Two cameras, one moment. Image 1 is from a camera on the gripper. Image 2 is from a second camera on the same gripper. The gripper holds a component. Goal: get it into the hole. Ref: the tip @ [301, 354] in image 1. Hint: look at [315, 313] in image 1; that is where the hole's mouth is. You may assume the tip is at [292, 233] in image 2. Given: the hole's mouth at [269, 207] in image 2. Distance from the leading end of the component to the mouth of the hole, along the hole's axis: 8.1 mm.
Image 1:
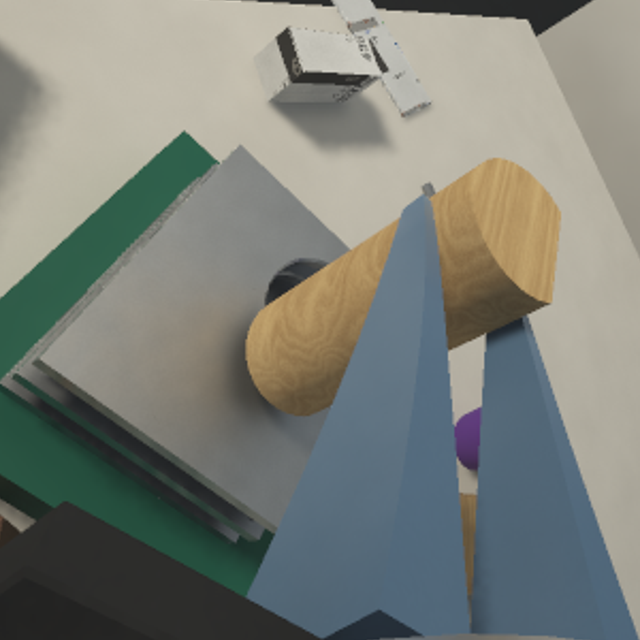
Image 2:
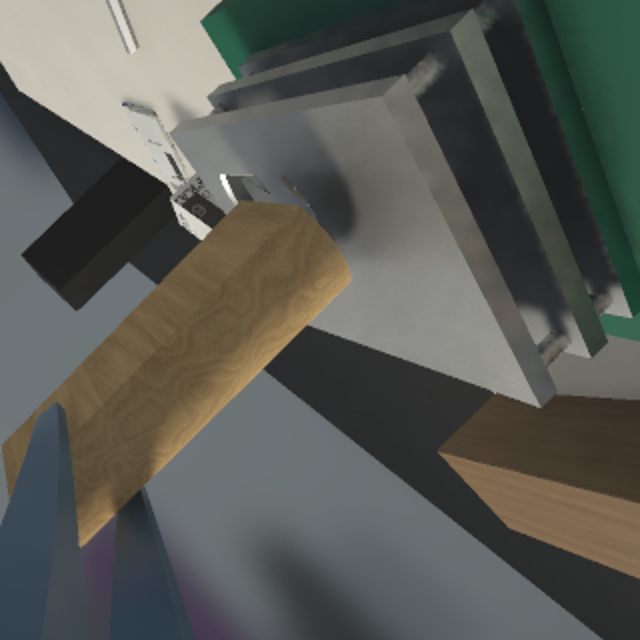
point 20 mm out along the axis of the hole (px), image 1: [351, 297]
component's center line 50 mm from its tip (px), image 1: [402, 297]
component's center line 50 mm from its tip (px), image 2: [155, 370]
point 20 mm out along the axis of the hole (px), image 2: [220, 255]
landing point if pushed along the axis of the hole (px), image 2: [314, 212]
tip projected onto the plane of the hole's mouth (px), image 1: [286, 360]

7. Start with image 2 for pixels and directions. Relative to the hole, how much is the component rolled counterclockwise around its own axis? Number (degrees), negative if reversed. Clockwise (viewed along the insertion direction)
3

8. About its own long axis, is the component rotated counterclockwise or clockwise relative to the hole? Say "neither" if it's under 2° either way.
counterclockwise

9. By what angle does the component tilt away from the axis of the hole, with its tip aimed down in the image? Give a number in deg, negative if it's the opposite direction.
-1

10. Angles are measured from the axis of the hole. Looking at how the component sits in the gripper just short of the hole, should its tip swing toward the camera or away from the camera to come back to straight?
Its tip should swing 5° away from the camera.

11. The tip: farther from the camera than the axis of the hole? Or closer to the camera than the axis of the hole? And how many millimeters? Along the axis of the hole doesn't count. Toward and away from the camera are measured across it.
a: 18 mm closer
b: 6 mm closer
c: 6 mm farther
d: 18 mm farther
a

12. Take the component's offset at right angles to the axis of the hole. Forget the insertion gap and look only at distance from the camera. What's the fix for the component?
Move it away from the camera.

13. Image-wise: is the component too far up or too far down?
Too far down

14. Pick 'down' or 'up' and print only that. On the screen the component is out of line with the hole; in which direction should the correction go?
up

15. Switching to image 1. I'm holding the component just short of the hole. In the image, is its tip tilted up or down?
Down
